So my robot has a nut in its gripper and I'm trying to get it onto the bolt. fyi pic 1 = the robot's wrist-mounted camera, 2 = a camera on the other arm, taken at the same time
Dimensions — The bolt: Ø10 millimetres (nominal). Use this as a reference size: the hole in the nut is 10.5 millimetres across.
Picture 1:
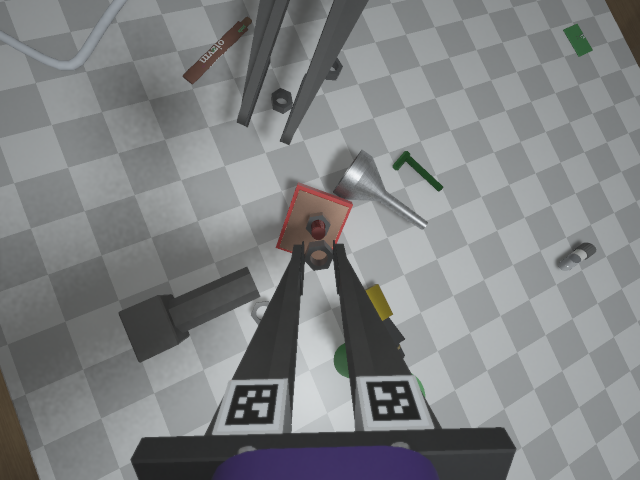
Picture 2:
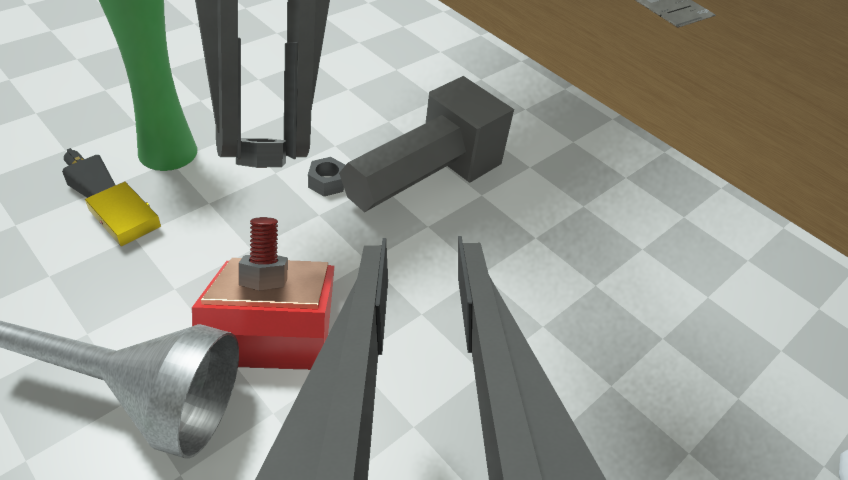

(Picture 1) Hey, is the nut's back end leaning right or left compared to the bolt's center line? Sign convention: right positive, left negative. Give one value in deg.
0
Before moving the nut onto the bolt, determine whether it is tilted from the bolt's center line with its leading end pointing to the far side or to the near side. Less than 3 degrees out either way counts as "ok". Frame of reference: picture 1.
ok
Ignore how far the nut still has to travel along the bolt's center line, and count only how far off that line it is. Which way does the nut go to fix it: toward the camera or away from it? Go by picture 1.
Toward the camera, 5.4 mm.
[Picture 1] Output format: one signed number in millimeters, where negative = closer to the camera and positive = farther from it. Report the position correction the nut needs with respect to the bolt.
-5.4
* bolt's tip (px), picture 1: [318, 233]
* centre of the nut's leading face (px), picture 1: [318, 252]
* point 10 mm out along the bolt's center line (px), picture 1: [318, 239]
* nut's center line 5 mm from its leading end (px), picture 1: [318, 255]
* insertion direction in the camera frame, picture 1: [-0.01, -0.37, 0.93]
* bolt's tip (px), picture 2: [264, 220]
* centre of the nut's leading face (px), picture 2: [261, 164]
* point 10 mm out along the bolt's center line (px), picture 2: [264, 192]
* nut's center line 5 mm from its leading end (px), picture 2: [261, 150]
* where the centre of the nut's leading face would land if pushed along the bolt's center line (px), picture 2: [261, 216]
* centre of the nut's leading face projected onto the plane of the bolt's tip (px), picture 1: [318, 241]
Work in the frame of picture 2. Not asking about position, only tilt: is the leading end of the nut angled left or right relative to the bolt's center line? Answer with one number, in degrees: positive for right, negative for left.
0
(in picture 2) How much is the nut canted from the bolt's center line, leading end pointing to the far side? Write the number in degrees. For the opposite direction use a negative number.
-1
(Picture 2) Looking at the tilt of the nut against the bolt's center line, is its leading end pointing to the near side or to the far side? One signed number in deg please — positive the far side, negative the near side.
-1
